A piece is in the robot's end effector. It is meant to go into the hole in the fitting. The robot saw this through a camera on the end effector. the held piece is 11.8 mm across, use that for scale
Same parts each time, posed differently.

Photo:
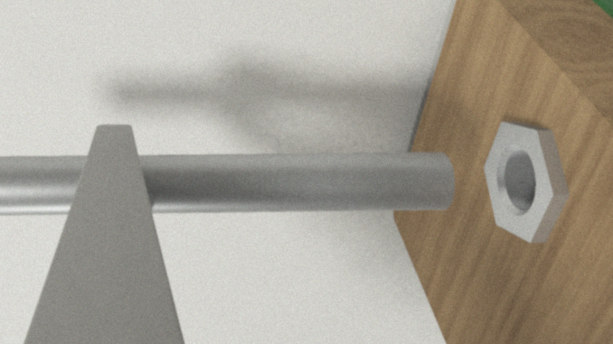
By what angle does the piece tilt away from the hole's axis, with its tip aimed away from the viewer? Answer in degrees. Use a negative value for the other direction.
0
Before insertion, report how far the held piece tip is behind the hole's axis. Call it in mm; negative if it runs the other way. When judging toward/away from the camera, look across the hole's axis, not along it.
0.0
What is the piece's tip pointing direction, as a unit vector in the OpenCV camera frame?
[1.00, -0.01, 0.05]

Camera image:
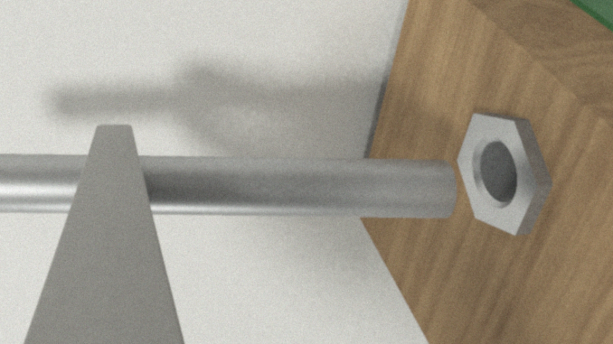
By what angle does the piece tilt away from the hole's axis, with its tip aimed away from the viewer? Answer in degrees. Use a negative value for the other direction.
-6
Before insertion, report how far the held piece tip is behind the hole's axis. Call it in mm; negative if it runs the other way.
2.3
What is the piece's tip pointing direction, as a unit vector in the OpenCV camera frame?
[1.00, 0.02, 0.03]

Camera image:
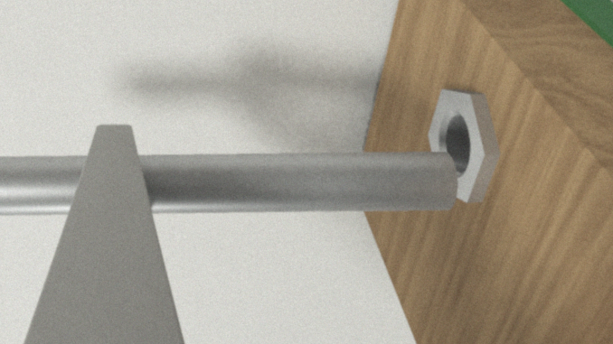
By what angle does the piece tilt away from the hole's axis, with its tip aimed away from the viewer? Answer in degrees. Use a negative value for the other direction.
-2
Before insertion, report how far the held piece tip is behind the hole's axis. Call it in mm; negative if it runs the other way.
-8.0
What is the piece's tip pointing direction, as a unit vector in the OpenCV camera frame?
[1.00, -0.01, 0.02]

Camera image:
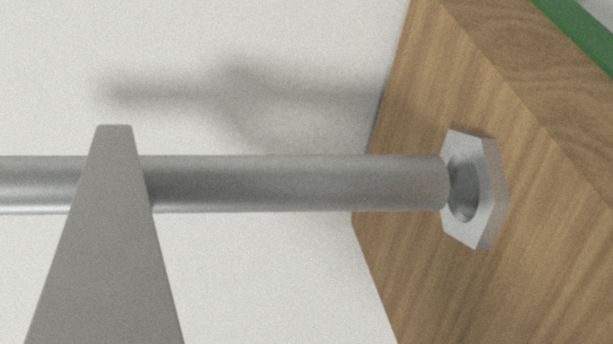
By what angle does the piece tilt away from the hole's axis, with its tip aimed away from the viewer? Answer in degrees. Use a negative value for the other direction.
1
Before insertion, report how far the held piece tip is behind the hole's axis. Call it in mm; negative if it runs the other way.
1.4
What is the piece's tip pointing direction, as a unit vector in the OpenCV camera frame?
[1.00, 0.00, 0.10]

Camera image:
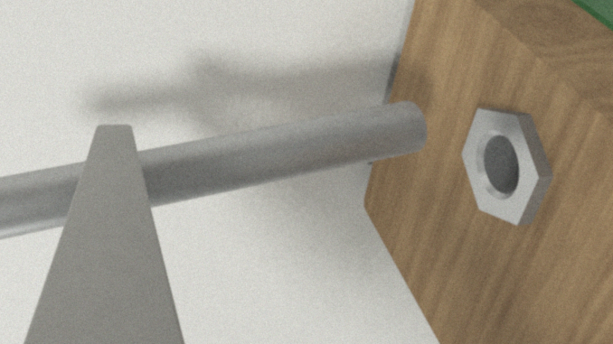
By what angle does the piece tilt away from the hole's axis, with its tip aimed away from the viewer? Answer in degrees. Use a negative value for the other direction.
6
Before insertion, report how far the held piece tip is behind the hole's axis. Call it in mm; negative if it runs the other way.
11.5
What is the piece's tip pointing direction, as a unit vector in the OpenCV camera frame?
[0.95, -0.16, 0.26]

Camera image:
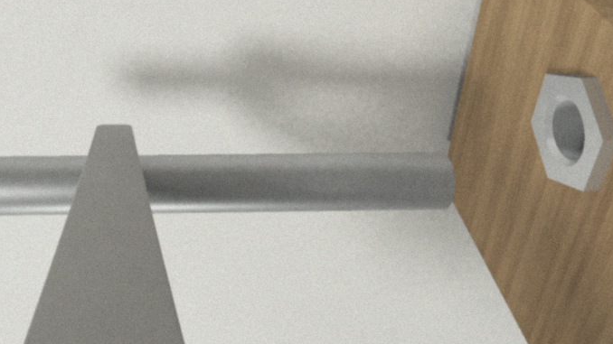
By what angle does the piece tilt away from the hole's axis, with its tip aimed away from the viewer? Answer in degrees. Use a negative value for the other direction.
4
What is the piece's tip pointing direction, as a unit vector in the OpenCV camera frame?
[1.00, -0.01, 0.05]

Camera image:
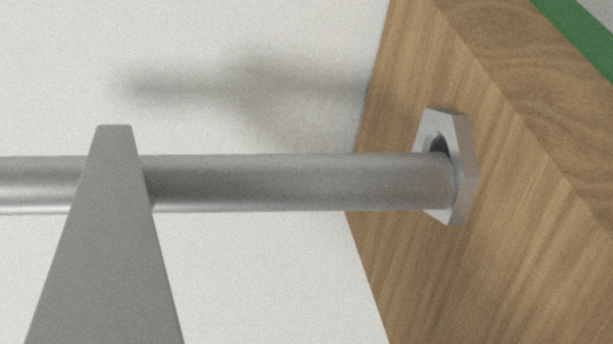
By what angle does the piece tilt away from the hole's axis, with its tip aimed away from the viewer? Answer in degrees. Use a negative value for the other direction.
0
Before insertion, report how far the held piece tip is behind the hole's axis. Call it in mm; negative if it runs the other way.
-3.5
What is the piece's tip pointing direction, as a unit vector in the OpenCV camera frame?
[1.00, -0.01, 0.05]

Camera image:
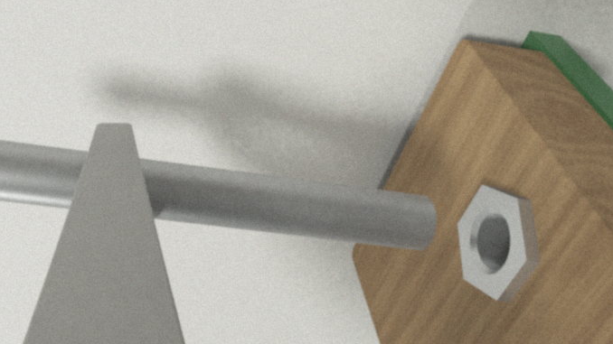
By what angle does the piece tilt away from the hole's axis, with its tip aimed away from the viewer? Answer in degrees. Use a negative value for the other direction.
1
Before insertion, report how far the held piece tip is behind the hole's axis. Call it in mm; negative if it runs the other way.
-2.2
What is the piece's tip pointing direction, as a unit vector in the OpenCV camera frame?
[0.98, 0.14, 0.17]
